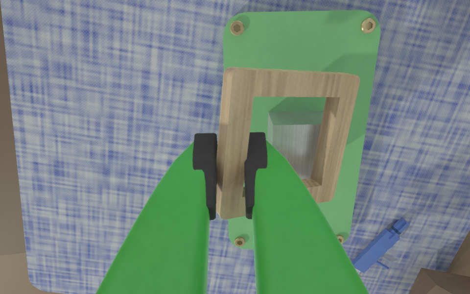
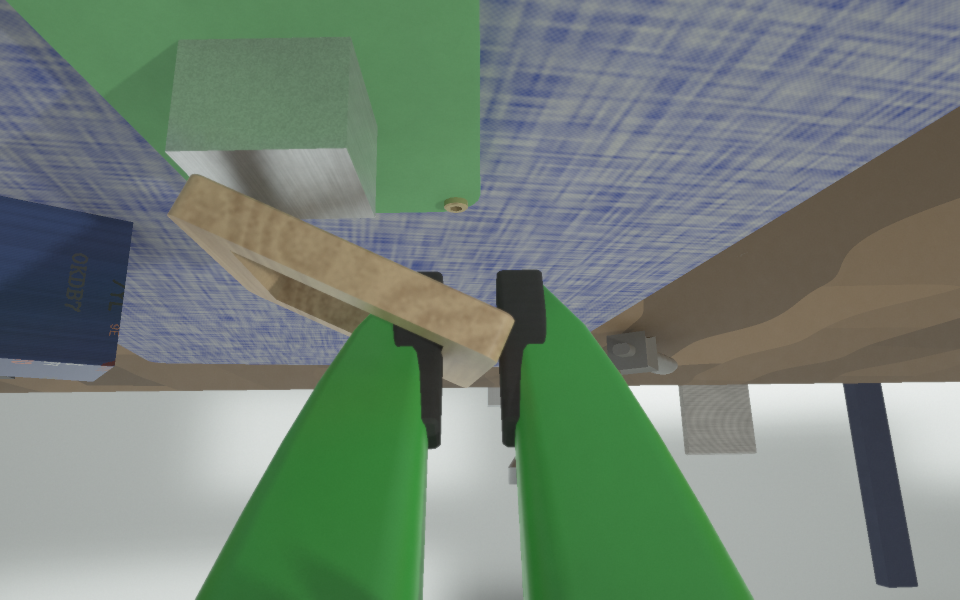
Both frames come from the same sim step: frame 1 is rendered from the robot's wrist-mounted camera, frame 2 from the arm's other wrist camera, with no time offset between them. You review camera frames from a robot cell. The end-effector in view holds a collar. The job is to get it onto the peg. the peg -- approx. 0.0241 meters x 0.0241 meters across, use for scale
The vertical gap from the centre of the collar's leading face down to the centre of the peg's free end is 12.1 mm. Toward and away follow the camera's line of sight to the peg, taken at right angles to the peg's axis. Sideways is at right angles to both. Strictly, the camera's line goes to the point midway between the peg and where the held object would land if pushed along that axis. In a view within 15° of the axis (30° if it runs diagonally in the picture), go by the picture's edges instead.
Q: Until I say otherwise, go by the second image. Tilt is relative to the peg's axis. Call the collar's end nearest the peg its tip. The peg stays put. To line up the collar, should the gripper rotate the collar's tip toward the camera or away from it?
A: Rotate the tip 7° away from the camera.
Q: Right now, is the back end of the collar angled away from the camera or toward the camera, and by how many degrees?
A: Away from the camera, 7 degrees
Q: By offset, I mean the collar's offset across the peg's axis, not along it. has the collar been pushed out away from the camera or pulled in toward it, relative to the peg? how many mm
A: pushed out away from the camera, 7.9 mm
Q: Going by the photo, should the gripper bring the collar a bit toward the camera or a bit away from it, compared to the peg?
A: A bit toward the camera, 7.9 mm.
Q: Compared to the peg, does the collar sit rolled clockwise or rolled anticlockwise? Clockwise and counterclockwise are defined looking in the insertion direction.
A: Clockwise
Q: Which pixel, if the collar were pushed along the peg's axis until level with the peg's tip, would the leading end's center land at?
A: [366, 215]
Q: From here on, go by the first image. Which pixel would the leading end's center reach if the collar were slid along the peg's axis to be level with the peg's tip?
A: [276, 128]
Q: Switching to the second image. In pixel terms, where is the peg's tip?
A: [282, 188]
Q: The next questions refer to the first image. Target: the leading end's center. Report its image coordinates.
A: [281, 140]
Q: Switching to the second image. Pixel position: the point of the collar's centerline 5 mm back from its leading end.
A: [351, 312]
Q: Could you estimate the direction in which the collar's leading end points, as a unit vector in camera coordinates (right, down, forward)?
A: [0.40, -0.89, 0.24]
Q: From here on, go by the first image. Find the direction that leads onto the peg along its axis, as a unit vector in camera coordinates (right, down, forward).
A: [-0.01, -0.39, 0.92]
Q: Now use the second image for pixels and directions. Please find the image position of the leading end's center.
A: [364, 284]
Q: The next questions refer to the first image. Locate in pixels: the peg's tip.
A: [303, 154]
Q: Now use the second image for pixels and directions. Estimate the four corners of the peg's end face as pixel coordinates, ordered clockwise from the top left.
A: [165, 151], [346, 148], [375, 217], [232, 220]
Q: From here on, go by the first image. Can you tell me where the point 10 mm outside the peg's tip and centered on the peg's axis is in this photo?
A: [309, 165]
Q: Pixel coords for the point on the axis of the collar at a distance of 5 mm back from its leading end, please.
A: [289, 145]
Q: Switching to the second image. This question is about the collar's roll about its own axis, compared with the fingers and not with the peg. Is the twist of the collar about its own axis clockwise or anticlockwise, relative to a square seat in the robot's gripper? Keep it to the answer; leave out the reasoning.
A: Clockwise
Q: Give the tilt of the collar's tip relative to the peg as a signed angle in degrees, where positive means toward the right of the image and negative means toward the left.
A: +24°
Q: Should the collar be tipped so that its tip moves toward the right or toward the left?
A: Its tip should move toward the left.
